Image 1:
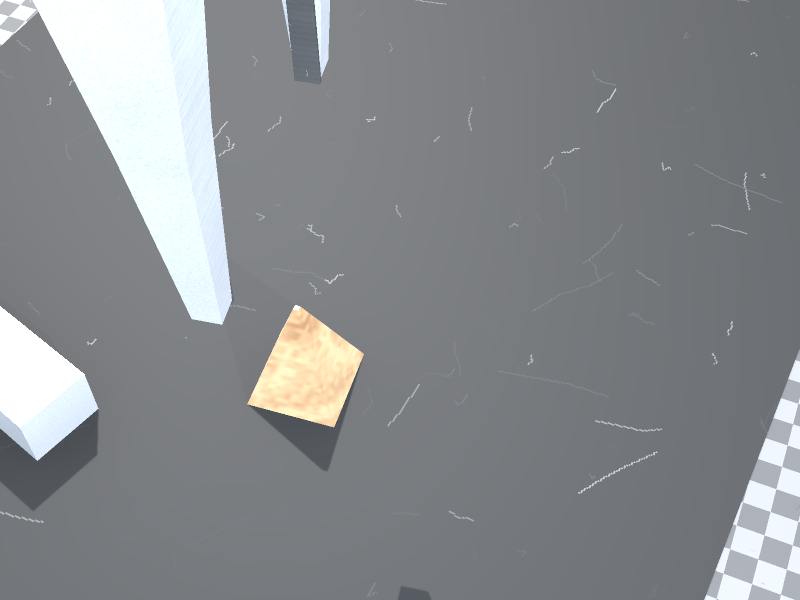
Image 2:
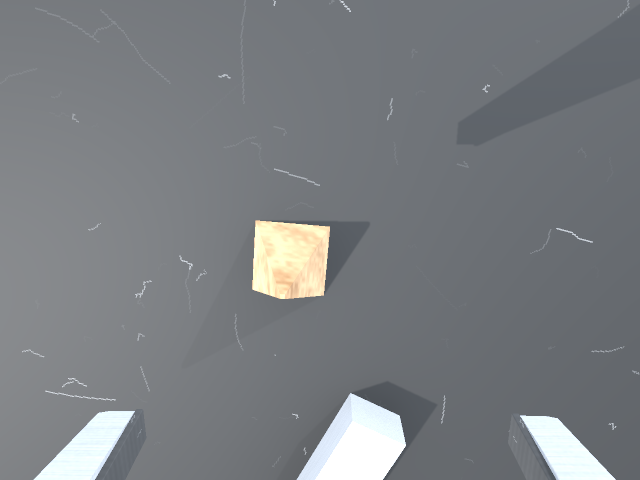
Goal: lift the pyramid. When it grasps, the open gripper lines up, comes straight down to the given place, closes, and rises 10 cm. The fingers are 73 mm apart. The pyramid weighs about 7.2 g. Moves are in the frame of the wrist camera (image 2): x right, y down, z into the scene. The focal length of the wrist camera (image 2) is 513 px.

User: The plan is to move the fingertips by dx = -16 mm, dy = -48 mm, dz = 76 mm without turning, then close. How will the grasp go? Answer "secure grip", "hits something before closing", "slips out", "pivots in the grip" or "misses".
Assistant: misses
